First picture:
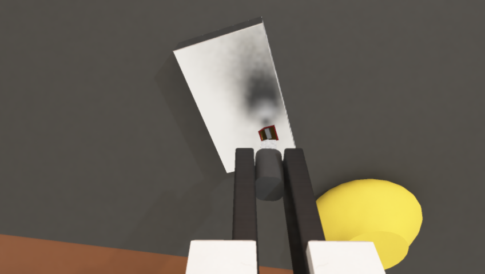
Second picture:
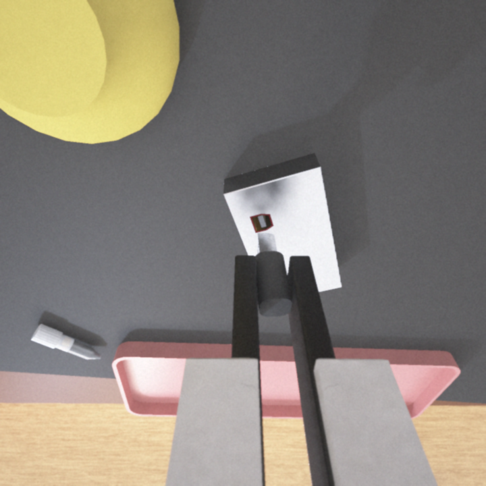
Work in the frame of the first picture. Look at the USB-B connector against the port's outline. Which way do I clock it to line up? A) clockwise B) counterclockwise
B
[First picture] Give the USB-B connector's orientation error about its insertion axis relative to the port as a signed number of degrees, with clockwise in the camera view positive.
18°
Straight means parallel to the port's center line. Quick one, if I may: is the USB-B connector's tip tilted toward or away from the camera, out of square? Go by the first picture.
Away
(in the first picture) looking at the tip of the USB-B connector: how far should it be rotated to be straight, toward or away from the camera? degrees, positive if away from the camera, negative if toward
-7°
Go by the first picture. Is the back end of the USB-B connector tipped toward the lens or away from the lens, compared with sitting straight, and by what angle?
Toward the lens, 7°
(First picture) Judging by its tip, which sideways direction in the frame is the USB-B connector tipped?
Right
